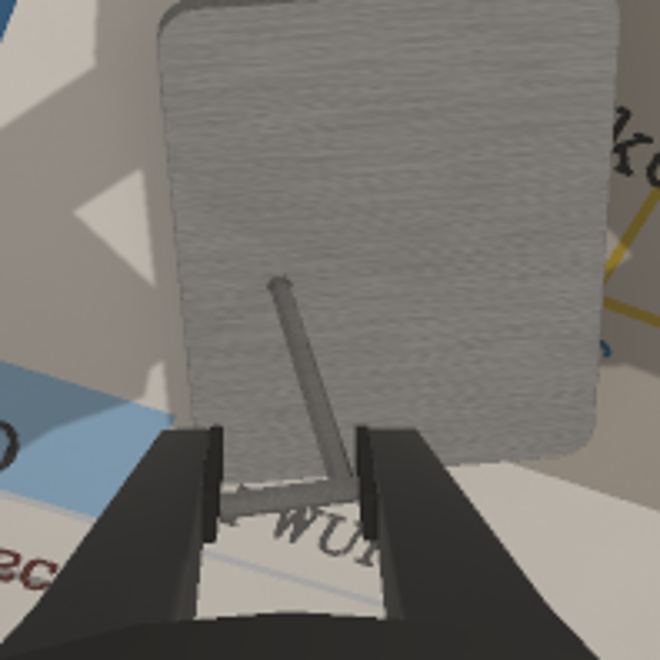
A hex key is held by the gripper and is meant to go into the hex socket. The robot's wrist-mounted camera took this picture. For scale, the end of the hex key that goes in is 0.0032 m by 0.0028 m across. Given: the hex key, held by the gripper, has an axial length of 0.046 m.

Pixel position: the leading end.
[281, 291]
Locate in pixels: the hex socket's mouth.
[279, 285]
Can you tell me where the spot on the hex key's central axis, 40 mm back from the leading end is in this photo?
[338, 468]
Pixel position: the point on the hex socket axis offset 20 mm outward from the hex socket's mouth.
[289, 366]
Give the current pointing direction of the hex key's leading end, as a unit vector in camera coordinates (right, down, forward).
[-0.18, -0.43, 0.88]
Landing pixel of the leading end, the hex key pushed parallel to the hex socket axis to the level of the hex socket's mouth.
[280, 285]
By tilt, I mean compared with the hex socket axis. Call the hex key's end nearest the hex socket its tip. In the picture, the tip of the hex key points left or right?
left
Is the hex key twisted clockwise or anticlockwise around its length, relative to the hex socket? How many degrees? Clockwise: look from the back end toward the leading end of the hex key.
Hard to tell from this view: probably between 17 deg clockwise and 27 deg anticlockwise. I'd look again from closer, or from another side.
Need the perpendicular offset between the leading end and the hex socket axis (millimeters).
0 mm
